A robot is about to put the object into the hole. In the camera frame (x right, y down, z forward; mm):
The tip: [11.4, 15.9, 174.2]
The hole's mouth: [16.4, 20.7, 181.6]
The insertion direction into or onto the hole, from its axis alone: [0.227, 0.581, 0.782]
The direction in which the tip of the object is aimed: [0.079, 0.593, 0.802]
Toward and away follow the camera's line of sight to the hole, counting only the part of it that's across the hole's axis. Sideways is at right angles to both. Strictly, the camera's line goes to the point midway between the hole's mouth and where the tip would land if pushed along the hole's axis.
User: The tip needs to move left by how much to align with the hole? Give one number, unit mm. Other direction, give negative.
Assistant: -2.9
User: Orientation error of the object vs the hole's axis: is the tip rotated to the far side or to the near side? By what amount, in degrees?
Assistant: 2° to the far side
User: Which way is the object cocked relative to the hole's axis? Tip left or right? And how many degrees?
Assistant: 8° left
